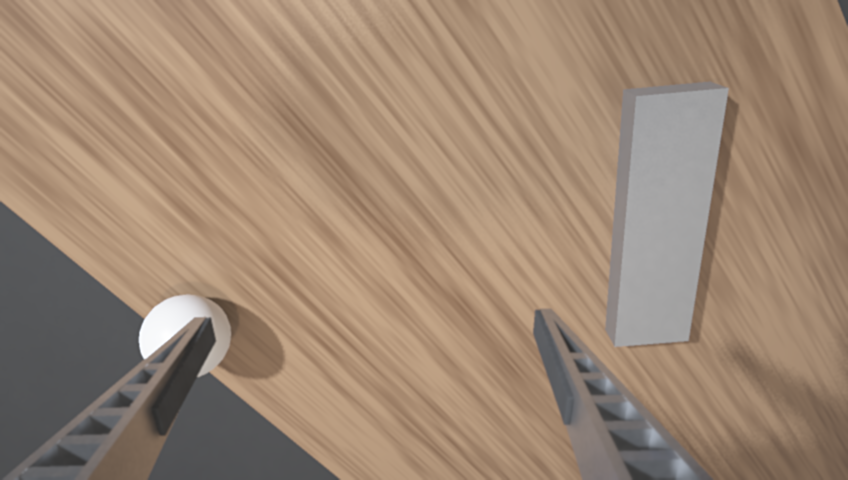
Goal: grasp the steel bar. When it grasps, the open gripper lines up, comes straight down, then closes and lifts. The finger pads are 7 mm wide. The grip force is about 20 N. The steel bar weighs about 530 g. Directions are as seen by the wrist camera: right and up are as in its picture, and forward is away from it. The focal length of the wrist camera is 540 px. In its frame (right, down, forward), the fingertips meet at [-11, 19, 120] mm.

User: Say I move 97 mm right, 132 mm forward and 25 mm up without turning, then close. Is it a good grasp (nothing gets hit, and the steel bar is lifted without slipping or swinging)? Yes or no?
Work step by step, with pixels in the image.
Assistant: Open fingertips: [532, 227] and [683, 224]
Their height above the table: 6 mm
Way in: a finger hits the steel bar at [694, 225].
Answer: No
